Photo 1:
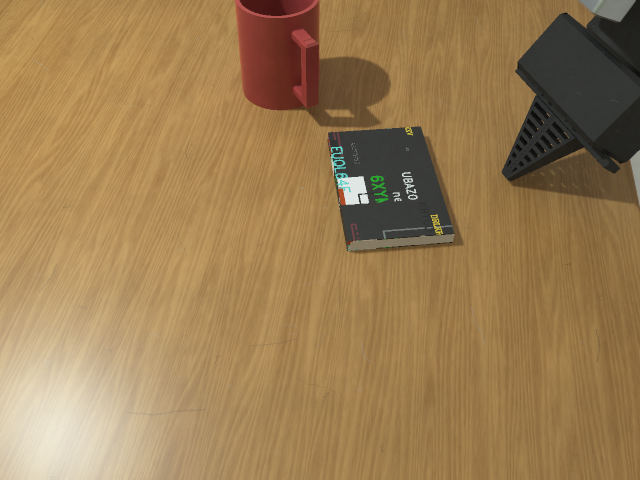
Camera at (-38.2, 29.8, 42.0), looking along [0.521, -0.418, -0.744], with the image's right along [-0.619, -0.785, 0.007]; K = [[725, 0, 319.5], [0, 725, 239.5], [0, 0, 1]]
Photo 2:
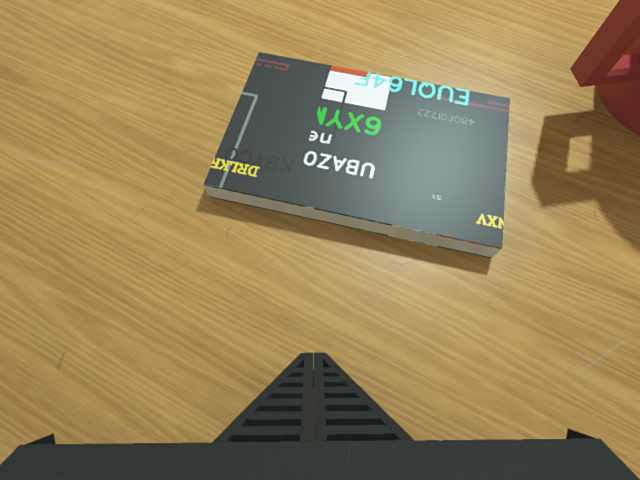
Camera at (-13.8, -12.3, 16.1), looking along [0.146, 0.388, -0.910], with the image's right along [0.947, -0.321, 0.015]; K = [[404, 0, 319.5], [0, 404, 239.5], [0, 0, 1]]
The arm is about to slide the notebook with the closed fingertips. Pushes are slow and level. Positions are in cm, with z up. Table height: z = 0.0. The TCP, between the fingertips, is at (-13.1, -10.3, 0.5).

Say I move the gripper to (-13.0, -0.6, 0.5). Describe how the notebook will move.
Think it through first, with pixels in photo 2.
The push goes from (313, 360) to (252, 157).
In photo 2, it goes mostly up.
The center of mass is at (364, 145).
The push's line passes left of the center of mass.
Pushing up, left of the center of mass, turns it clockwise.
Answer: It slides, and turns clockwise by about 20° (seen from above).

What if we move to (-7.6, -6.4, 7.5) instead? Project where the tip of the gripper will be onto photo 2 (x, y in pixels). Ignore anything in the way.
(461, 119)

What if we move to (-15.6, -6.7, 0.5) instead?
(228, 294)
